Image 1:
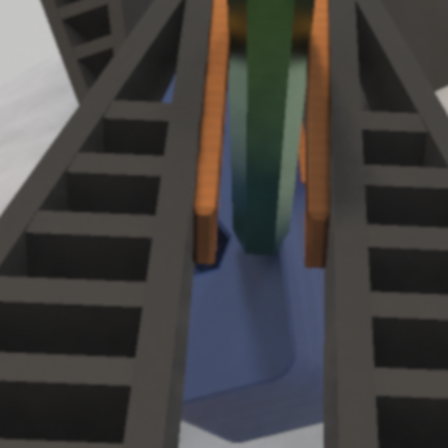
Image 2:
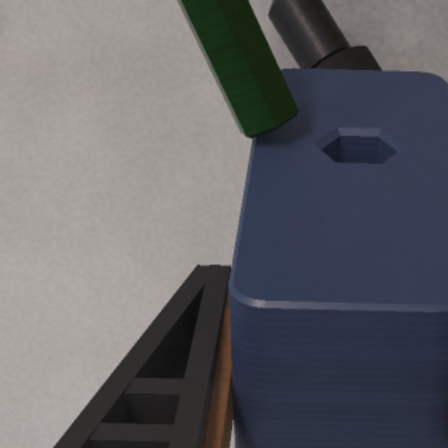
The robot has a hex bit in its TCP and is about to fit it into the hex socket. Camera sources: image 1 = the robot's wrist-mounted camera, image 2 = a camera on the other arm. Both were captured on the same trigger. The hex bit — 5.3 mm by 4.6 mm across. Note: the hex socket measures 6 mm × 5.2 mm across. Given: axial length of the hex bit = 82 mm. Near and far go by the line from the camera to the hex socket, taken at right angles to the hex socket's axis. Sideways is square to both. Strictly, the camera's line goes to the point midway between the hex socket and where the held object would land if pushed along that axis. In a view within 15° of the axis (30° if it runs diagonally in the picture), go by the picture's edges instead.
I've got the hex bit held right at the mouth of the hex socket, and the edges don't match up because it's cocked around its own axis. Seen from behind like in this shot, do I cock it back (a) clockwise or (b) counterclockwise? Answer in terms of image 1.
b
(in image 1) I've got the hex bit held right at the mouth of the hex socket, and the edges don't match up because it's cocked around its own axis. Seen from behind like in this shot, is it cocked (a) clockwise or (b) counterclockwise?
a
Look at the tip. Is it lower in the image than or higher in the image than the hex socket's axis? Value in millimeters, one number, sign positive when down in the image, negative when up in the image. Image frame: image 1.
-4.4
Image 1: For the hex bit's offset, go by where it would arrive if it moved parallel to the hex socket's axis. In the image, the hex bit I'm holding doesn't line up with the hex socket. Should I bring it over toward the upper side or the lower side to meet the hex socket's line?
lower
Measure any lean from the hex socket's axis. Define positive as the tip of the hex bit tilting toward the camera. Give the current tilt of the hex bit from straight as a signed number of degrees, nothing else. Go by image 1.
-24
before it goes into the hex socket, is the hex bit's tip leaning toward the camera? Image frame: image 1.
no
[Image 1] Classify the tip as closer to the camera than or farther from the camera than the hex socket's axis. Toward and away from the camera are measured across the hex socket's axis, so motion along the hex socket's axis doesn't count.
closer
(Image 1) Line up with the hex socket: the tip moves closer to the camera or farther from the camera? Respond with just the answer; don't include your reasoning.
farther
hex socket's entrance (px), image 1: (199, 246)
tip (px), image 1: (260, 231)
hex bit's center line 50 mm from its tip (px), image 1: (269, 37)
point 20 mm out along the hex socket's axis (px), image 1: (91, 175)
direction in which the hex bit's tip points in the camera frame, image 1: [-0.03, 0.33, 0.94]
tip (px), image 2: (271, 124)
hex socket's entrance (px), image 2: (359, 145)
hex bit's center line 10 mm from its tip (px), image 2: (214, 5)
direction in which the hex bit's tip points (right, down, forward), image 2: [0.39, 0.83, 0.40]
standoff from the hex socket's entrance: 1.1 mm
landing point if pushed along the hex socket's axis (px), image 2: (271, 137)
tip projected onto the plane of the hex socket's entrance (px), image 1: (265, 235)
